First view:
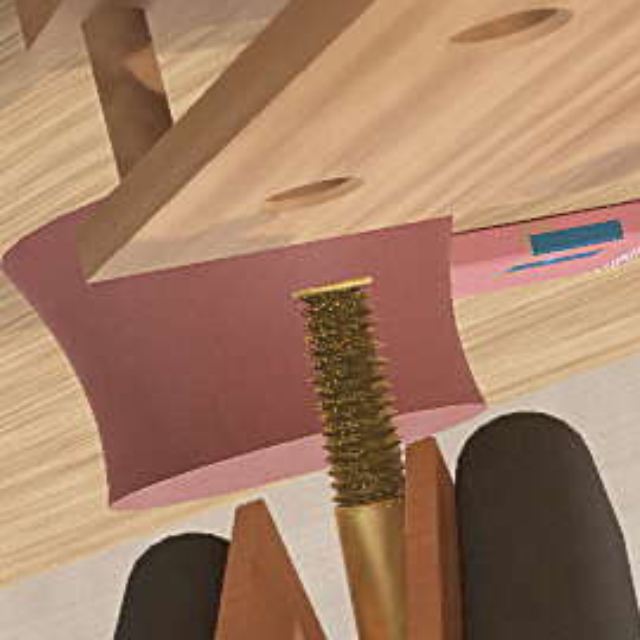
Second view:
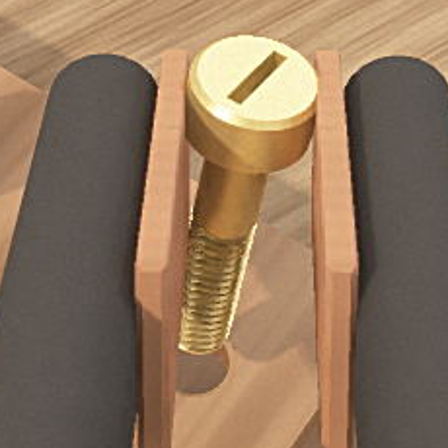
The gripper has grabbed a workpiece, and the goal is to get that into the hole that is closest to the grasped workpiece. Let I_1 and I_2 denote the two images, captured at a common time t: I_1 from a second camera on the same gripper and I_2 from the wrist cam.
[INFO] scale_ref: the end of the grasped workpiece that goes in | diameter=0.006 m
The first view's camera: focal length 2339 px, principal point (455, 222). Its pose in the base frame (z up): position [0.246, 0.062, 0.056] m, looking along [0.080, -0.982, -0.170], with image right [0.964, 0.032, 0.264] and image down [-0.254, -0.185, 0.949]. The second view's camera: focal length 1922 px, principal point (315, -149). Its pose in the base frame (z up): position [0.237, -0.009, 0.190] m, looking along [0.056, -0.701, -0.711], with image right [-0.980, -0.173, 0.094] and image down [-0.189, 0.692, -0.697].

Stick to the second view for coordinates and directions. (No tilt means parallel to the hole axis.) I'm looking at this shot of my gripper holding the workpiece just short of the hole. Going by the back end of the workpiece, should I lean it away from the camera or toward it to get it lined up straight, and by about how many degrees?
Toward the camera, 9.9°
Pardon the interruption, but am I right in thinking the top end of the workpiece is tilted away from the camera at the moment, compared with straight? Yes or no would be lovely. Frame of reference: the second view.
Yes
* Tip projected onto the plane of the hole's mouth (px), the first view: (307, 193)
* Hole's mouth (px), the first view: (309, 195)
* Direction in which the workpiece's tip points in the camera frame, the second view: [-0.19, 0.80, 0.57]
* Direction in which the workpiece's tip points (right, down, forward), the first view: [-0.19, -0.98, -0.01]
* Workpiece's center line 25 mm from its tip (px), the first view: (397, 626)
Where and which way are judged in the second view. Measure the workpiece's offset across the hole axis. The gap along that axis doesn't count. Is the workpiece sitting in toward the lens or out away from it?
in
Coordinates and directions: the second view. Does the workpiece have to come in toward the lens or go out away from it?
out
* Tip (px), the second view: (197, 330)
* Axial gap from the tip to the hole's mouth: 6.8 mm
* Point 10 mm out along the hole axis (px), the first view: (345, 328)
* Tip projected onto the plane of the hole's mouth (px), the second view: (193, 367)
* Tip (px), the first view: (331, 283)
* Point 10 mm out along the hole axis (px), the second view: (199, 303)
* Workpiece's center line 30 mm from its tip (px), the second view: (252, 99)
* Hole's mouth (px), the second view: (194, 358)
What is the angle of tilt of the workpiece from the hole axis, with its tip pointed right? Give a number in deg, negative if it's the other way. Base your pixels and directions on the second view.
-5.3
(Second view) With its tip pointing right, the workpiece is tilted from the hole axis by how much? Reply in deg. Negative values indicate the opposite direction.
-5.3
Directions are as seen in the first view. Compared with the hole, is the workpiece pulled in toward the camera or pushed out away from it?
Pulled in
